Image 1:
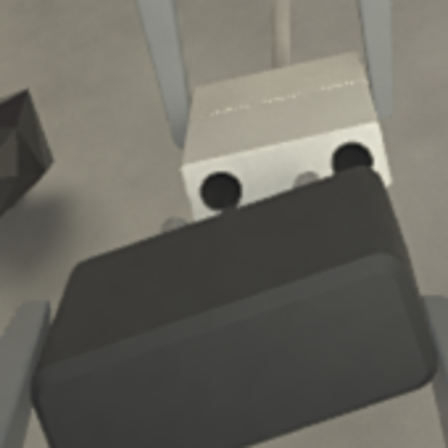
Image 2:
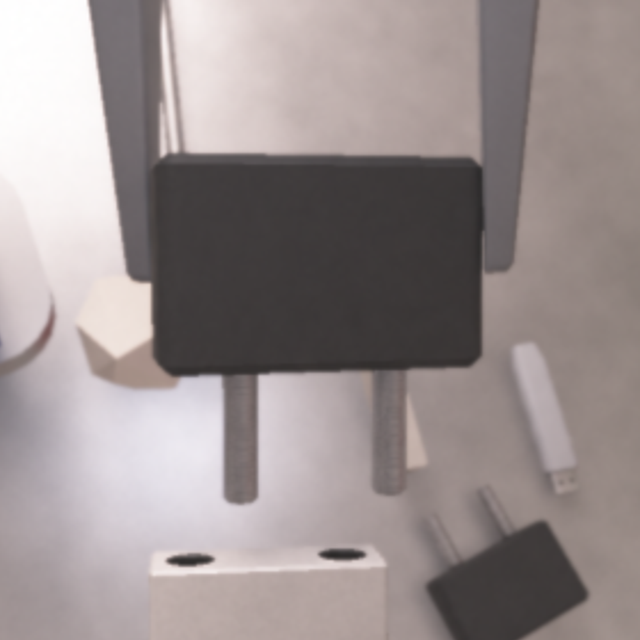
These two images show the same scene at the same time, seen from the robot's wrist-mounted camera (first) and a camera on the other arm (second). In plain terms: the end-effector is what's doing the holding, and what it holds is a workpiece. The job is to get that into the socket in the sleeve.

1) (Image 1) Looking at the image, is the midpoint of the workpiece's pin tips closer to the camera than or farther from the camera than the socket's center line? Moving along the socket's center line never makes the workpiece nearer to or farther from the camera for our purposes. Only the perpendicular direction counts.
Farther

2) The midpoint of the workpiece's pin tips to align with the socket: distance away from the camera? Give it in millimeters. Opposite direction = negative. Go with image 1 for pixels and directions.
-0.9

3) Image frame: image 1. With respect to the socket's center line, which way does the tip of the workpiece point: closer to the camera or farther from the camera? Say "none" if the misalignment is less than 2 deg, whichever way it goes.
Farther

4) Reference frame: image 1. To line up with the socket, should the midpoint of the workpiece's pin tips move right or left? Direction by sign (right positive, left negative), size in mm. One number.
6.2

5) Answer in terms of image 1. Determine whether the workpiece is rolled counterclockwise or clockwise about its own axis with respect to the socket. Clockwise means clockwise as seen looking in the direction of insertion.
Counterclockwise

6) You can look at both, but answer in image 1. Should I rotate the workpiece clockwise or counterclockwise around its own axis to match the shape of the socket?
Clockwise

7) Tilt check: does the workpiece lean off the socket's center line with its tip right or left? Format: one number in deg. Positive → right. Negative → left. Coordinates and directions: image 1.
1

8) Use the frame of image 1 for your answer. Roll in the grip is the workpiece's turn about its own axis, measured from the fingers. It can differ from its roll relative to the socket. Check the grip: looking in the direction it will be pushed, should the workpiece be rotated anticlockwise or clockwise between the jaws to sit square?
It should be rotated clockwise between the jaws.

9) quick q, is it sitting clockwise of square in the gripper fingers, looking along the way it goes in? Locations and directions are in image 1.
no
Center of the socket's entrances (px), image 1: (286, 177)
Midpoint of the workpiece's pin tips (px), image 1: (242, 208)
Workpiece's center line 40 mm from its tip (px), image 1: (234, 374)
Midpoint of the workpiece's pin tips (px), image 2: (316, 496)
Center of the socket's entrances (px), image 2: (267, 557)
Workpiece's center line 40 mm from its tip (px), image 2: (314, 174)
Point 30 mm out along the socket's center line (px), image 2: (264, 316)
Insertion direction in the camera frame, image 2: [0.01, 1.00, 0.00]
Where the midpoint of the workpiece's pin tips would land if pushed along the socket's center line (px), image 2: (316, 556)
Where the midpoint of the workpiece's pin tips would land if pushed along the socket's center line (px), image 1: (243, 184)

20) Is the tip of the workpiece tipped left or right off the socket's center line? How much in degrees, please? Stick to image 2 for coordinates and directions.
0 deg
